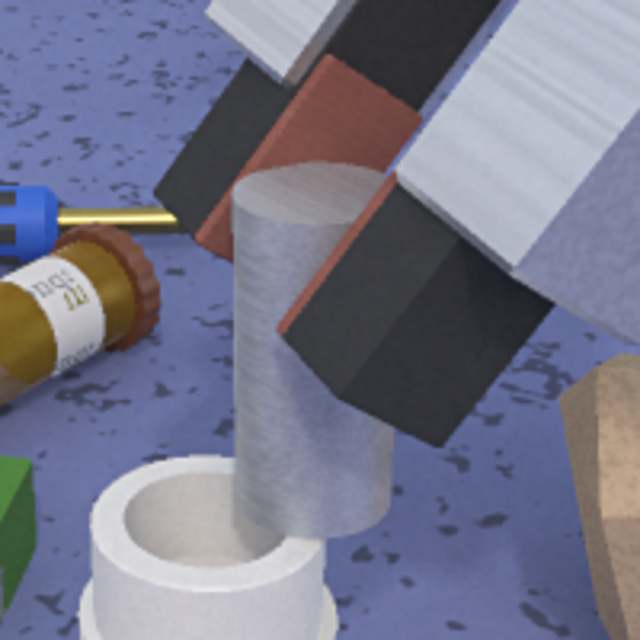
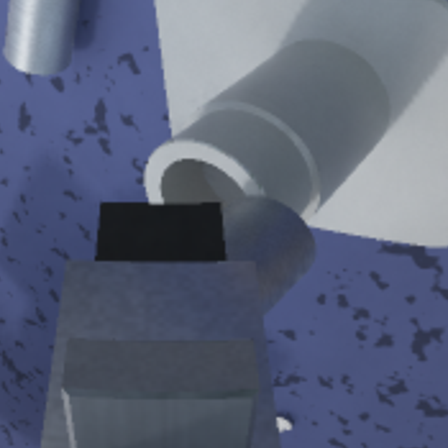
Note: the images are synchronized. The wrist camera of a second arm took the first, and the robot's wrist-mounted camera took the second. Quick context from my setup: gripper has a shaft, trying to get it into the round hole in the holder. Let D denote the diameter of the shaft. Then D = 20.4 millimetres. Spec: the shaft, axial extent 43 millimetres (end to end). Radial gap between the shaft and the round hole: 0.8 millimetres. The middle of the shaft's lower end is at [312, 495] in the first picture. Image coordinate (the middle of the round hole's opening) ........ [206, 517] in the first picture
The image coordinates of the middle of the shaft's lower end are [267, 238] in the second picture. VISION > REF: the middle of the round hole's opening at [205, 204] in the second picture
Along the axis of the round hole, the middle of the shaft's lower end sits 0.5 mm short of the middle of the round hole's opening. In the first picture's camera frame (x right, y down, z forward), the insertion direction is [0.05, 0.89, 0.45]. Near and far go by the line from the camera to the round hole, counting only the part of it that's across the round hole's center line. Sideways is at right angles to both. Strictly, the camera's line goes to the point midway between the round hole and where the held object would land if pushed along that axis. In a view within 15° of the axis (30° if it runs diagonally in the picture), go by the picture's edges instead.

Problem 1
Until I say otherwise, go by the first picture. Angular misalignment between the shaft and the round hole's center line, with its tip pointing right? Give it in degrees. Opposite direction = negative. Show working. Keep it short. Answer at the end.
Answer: Tip at [312, 495]
30 mm back along its center line: [315, 291]
If it were straight, that would be at [319, 294]
The difference has a component of 4.1 px left
At about 8.15 px/mm, that's 4.1 / 8.15 = 0.5 mm
Its rear end leans asin(0.5 / 30) = 1° that way, so its tip points right
Answer: 1
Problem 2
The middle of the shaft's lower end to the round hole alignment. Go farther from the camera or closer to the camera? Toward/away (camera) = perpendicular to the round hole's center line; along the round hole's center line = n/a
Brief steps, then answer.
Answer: The first picture: tip at [312, 495], round hole at [206, 517]
The second picture: tip at [267, 238], round hole at [205, 204]
Let g be the gap along the axis, d the offset away from the first picture's camera, and s the offset to the right in the first picture
s ≈ 13.7 mm
In the first picture it looks 3.1 mm out along the axis: 0.82 g + 0.57 d - 0.02 s = 3.1
In the second picture it looks -3.9 mm out along the axis: 0.75 g - 0.66 d - 0.06 s = -3.9
Solving: g = 0.5 mm, d = 5.2 mm
Answer: Closer
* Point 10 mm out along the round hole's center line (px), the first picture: [207, 453]
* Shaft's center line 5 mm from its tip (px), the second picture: [253, 251]
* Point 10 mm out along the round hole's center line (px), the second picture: [174, 228]
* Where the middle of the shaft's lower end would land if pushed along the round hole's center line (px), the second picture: [269, 237]
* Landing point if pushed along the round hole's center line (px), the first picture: [312, 498]
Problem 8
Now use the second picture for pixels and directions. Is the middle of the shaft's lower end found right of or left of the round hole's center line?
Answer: Right
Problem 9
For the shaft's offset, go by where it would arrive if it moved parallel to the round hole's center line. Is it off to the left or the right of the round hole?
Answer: right
